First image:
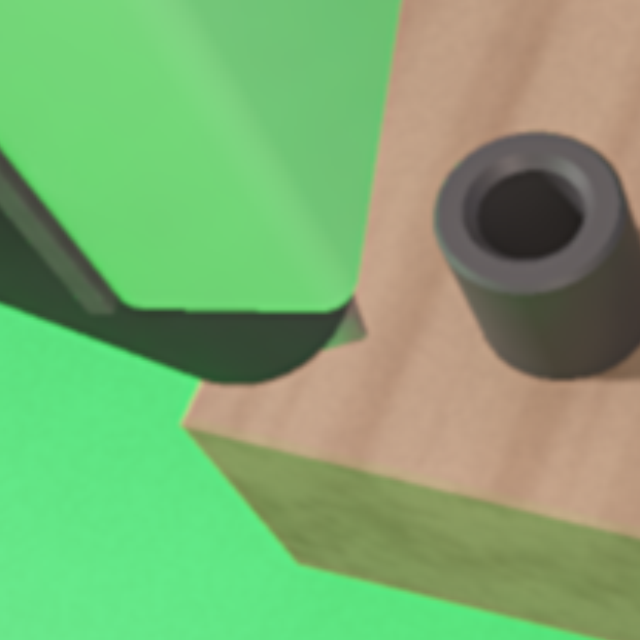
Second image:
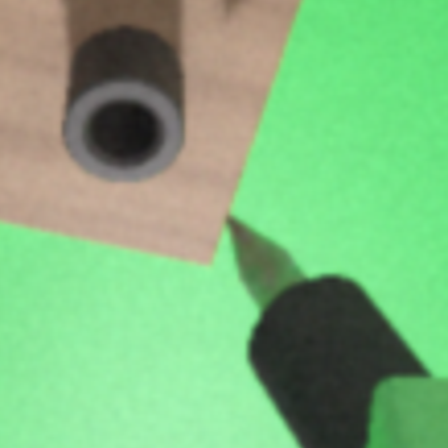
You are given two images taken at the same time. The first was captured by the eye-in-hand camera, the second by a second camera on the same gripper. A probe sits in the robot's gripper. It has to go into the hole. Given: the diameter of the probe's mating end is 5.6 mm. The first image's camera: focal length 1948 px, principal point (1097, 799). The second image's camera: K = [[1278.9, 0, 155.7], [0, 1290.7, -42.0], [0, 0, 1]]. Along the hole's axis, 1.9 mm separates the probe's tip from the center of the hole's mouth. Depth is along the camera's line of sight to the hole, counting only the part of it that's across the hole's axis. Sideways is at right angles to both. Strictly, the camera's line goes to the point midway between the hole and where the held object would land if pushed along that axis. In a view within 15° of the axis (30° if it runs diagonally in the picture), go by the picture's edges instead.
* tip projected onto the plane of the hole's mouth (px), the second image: (228, 206)
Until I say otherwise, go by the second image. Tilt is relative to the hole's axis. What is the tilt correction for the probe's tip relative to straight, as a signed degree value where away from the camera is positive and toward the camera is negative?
+2°
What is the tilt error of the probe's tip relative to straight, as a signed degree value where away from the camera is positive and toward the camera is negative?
-2°
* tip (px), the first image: (361, 333)
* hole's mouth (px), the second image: (123, 133)
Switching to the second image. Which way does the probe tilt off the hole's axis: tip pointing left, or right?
left
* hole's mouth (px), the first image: (528, 207)
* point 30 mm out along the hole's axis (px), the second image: (115, 340)
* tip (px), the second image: (229, 217)
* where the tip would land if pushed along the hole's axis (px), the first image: (371, 350)
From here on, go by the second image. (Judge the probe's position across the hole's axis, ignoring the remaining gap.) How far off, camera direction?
9.1 mm too far from the camera.
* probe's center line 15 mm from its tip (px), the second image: (295, 312)
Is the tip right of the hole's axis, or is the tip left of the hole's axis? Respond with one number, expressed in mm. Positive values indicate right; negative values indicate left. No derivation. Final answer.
10.5
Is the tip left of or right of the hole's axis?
right
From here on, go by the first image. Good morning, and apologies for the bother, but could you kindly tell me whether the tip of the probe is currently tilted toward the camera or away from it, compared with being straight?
Away
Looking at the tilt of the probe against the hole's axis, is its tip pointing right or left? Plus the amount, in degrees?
11° right
